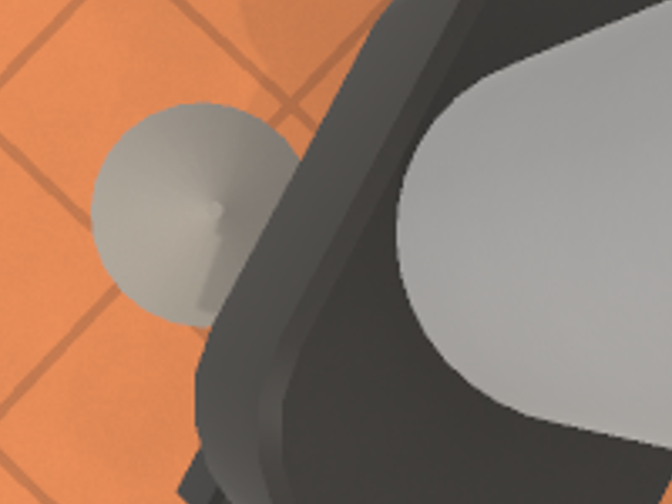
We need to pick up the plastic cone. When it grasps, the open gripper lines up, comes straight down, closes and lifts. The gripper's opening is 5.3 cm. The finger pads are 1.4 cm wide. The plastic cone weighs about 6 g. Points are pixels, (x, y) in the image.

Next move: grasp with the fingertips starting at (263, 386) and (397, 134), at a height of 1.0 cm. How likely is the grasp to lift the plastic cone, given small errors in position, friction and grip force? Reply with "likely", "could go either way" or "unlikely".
unlikely
